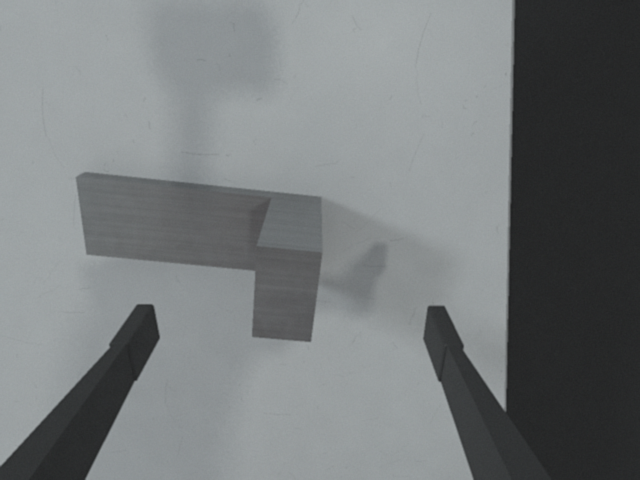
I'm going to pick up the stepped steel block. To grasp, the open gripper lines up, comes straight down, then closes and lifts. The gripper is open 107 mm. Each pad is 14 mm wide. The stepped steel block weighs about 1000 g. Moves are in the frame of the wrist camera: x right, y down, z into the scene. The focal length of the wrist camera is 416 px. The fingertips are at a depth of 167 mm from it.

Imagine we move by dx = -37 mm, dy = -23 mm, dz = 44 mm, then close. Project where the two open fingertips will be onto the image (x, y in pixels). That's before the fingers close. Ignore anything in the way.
(118, 259) and (330, 260)

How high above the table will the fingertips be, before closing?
35 mm

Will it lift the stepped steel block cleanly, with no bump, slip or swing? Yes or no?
Yes
